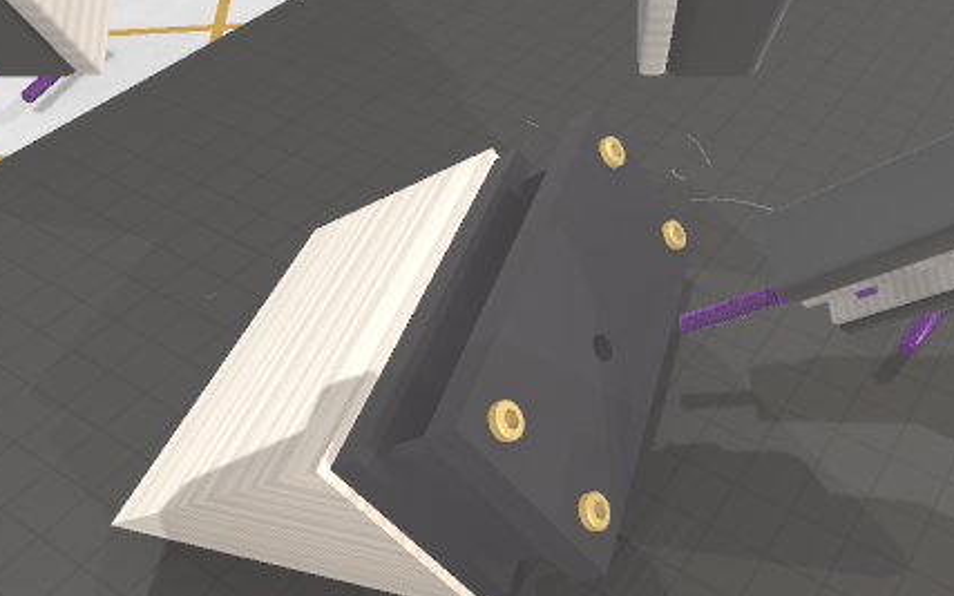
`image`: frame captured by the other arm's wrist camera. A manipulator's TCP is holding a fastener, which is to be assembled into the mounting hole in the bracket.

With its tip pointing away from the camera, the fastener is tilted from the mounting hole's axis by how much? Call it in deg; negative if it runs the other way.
-10.3
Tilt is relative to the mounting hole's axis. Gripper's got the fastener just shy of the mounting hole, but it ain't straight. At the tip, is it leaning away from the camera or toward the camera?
Toward
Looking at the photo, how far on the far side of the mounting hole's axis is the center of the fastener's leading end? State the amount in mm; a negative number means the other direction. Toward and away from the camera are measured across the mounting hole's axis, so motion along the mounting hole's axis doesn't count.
6.8
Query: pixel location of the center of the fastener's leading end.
[683, 325]
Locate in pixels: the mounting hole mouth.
[602, 347]
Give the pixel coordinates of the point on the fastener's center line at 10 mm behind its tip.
[752, 303]
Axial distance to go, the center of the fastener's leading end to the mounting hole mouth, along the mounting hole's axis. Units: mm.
8.9 mm
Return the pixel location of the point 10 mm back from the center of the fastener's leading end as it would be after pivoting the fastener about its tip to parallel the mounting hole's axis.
[748, 303]
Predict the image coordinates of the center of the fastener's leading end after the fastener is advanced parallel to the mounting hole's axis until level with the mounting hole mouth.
[629, 343]
